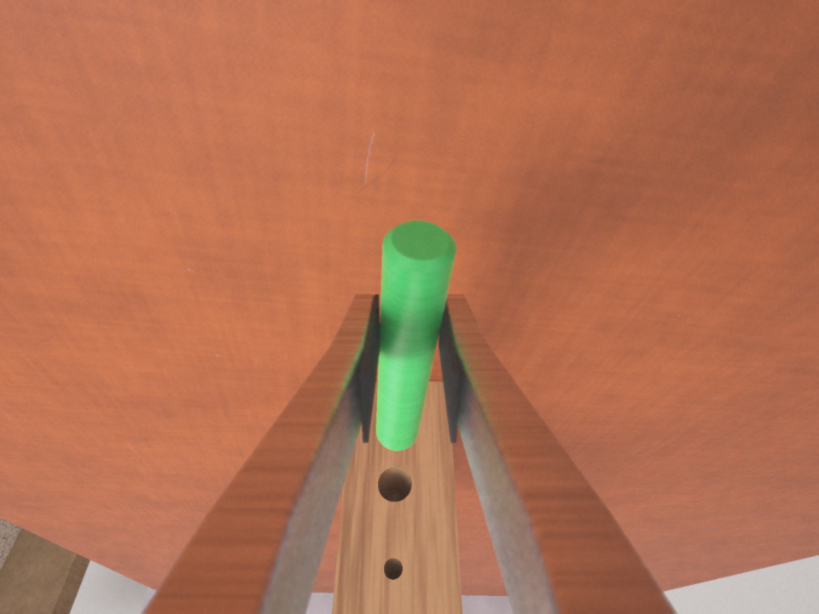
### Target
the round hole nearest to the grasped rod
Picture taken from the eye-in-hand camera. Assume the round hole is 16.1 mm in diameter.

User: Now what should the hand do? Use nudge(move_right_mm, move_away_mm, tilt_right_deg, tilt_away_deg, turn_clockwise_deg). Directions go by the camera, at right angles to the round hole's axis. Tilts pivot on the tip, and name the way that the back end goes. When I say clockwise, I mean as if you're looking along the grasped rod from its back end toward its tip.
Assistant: nudge(-2.3, 0.6, -4, 0, 0)
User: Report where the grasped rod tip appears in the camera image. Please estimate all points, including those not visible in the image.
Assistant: [397, 432]
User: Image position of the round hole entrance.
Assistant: [394, 484]
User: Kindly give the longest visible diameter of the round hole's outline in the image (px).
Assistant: 35 px
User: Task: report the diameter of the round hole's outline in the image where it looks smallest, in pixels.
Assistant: 34 px
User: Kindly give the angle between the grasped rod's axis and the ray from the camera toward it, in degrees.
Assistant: 23.6 degrees
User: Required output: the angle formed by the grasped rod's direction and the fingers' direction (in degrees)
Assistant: 62.1 degrees
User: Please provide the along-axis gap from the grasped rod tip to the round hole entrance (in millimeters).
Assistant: 60.7 mm
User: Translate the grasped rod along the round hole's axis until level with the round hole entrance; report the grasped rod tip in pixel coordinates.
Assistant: [399, 485]
